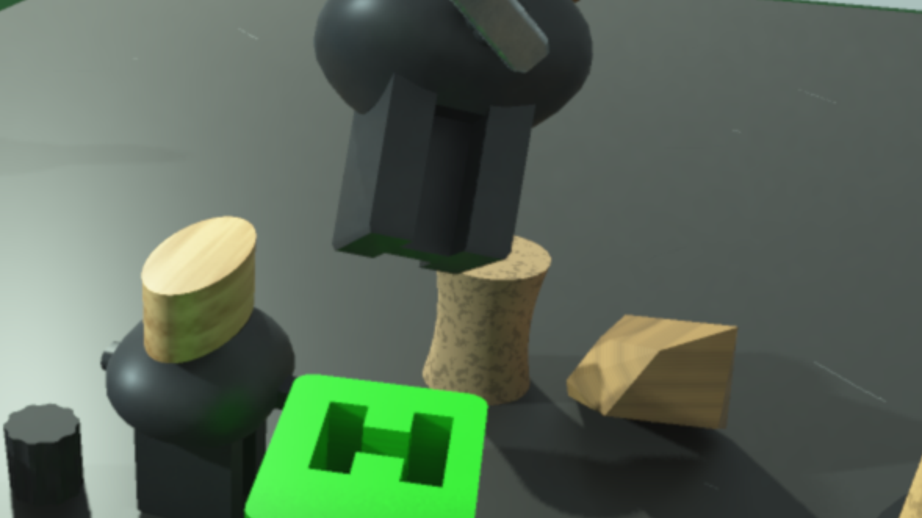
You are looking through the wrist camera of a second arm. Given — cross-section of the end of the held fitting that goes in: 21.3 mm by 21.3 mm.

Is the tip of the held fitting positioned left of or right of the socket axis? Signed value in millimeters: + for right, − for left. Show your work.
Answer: Leading end at (416, 255), socket at (383, 442)
Gap along the axis ≈ 34.0 mm
Pushed straight in, it lands at (397, 444)
Its miss has a component of 14.7 px right
Scale that way ≈ 6.08 px/mm
Offset = 14.7 / 6.08 = 2.4 mm
Final answer: 2.4
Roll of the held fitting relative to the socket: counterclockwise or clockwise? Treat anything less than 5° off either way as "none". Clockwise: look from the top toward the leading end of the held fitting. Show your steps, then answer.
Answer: Across its leading end, its midline runs from (351, 242) to (479, 267)
Matched to the socket, that would run from (349, 246) to (483, 264)
So it's rolled about 20° counterclockwise
Final answer: counterclockwise
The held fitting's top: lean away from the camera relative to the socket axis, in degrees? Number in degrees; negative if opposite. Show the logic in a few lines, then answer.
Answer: If it were straight, the held fitting would be seen about 66° from end-on
It's seen about 100° from end-on
Its top leans 100 - 66 = 34° away from the camera, so its leading end points towards the camera
Final answer: 34
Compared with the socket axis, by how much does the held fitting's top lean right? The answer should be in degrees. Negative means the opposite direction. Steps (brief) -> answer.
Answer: Leading end at (416, 255)
30 mm back along its center line: (448, 59)
If it were straight, that would be at (435, 54)
The difference has a component of 15.0 px right
At about 7.01 px/mm, that's 15.0 / 7.01 = 2.1 mm
Its top leans asin(2.1 / 30) = 4° that way, so its leading end points left
Final answer: 4
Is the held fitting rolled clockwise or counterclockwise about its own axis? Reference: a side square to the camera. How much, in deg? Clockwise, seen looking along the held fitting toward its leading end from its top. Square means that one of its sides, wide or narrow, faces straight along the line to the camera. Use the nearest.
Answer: counterclockwise, 17°
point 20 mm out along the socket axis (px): (392, 335)
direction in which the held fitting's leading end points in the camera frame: [-0.17, 0.99, -0.02]
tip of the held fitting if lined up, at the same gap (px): (400, 253)
